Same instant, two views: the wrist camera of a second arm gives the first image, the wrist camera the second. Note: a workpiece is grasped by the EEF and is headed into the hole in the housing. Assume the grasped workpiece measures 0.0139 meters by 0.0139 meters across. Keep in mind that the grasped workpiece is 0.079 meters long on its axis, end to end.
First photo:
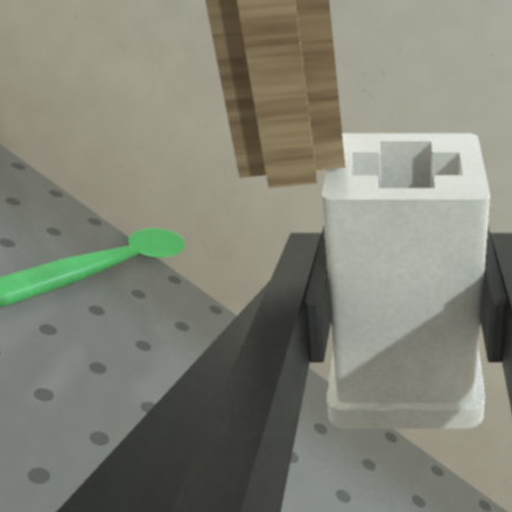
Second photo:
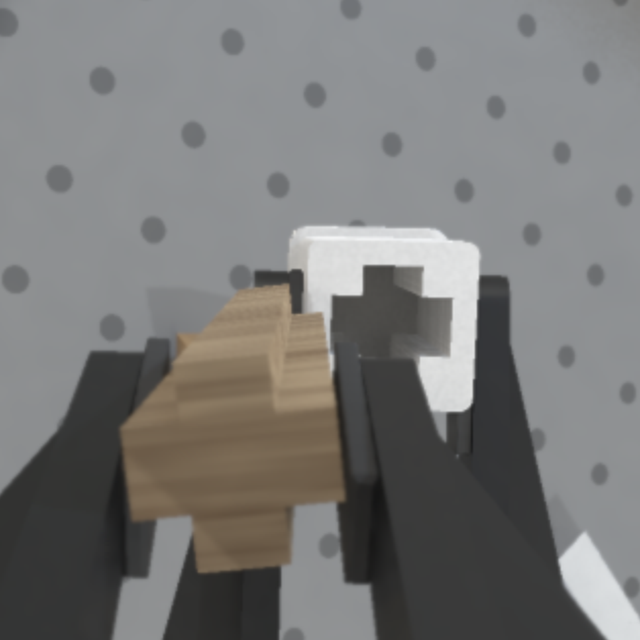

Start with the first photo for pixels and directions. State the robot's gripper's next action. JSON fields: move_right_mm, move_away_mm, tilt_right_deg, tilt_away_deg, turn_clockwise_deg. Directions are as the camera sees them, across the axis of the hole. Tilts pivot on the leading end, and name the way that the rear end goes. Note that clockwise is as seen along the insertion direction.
{"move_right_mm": 15.3, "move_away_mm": 0.9, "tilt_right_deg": 2, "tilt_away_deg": 0, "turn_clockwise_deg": 8}

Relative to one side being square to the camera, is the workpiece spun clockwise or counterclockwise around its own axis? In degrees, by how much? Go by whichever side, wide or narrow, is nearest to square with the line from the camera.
clockwise, 3 degrees

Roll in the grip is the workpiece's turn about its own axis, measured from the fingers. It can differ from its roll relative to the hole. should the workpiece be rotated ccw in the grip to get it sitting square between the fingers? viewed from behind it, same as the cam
no

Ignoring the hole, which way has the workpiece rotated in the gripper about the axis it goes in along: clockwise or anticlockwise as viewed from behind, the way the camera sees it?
anticlockwise
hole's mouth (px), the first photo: [405, 163]
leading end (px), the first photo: [292, 162]
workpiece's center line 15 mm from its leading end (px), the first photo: [276, 50]
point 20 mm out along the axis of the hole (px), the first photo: [405, 12]
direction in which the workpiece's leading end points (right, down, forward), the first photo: [0.04, 0.82, 0.56]
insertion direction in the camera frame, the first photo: [0.00, 0.83, 0.56]
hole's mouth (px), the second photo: [391, 326]
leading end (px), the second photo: [270, 341]
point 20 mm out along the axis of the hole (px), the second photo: [410, 341]
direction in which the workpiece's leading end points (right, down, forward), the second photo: [0.07, -0.16, 0.99]
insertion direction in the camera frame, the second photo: [0.03, -0.15, 0.99]
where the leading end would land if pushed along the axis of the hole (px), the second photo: [270, 340]
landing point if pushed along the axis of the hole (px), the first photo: [293, 170]
